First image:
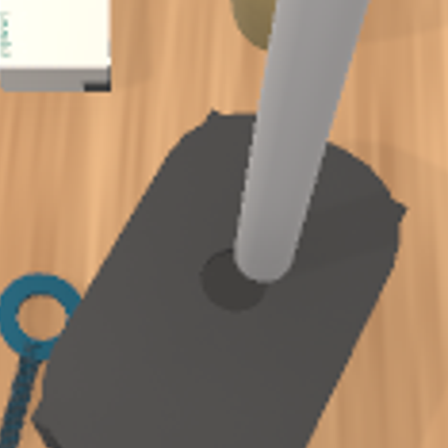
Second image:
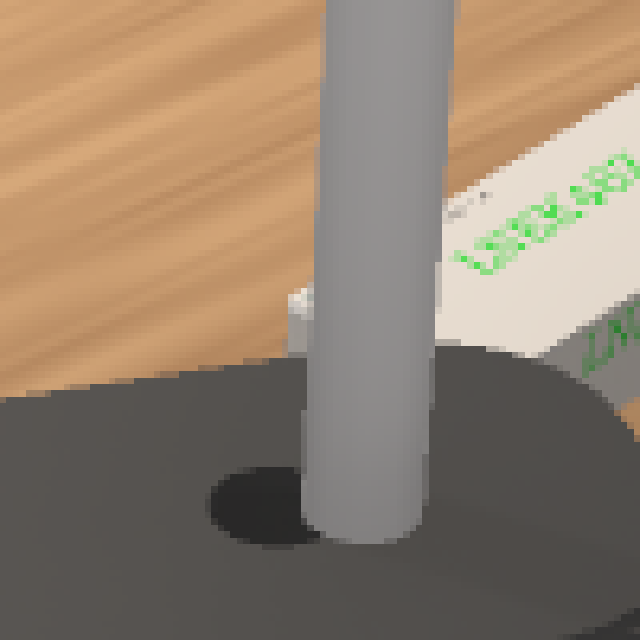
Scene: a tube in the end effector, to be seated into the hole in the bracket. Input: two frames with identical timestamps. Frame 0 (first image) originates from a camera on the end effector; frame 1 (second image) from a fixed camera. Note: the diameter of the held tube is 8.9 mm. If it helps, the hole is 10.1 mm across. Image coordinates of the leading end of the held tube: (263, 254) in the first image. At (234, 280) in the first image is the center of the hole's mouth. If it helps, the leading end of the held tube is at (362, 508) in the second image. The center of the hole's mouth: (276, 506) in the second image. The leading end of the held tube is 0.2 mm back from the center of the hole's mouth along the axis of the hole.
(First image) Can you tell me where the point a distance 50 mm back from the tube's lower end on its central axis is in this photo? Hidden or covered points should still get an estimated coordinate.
(290, 137)
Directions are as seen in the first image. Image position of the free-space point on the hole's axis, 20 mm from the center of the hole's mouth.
(240, 242)
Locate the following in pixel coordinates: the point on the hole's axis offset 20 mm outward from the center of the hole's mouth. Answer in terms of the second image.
(286, 273)
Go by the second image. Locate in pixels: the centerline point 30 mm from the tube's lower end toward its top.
(382, 151)
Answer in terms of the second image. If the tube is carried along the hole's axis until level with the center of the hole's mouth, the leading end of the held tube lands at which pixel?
(362, 510)
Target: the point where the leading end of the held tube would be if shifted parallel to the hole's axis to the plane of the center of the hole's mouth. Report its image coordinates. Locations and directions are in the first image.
(263, 255)
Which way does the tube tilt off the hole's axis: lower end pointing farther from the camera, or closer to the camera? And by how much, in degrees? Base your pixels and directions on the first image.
0°
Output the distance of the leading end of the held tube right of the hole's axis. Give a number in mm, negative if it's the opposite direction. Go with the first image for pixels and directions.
4
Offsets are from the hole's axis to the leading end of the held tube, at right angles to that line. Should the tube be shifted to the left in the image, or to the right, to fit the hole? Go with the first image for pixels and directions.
It should be shifted to the left.
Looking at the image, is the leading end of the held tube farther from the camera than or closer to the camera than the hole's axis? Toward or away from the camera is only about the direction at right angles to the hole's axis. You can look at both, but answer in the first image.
Farther
